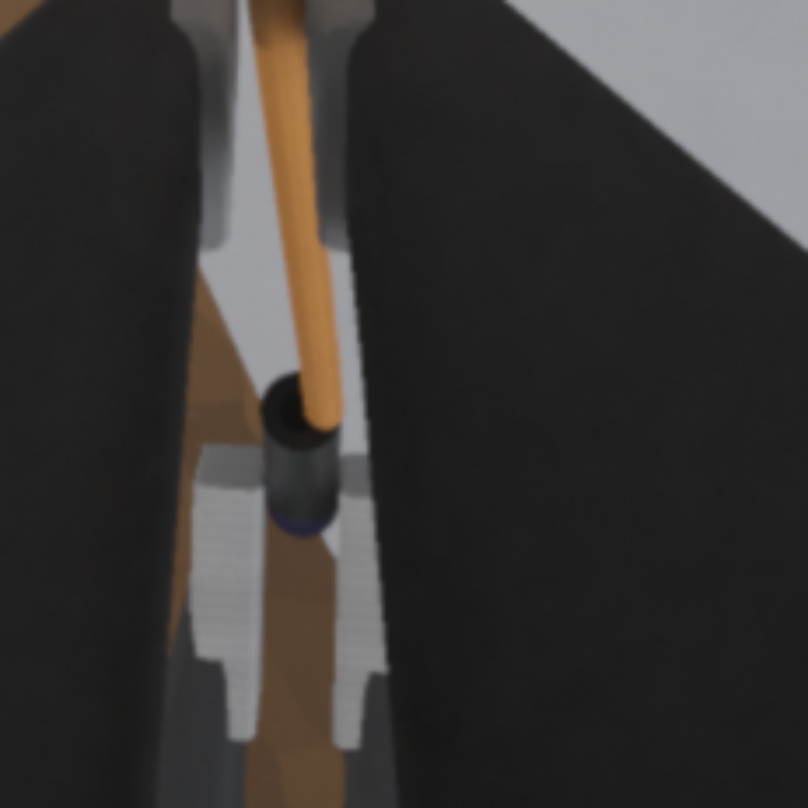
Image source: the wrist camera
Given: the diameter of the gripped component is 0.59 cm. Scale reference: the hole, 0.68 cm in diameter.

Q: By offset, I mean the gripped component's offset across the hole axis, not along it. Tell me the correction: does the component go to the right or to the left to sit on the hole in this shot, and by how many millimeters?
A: To the left, 3.7 millimeters
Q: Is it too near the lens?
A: Yes
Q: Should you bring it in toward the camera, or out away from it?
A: Out away from it
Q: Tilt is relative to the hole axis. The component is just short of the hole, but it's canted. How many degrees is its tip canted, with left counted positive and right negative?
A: -3°
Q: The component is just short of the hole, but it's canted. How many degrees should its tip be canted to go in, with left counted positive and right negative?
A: +3°
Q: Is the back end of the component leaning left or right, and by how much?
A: Left, 3°
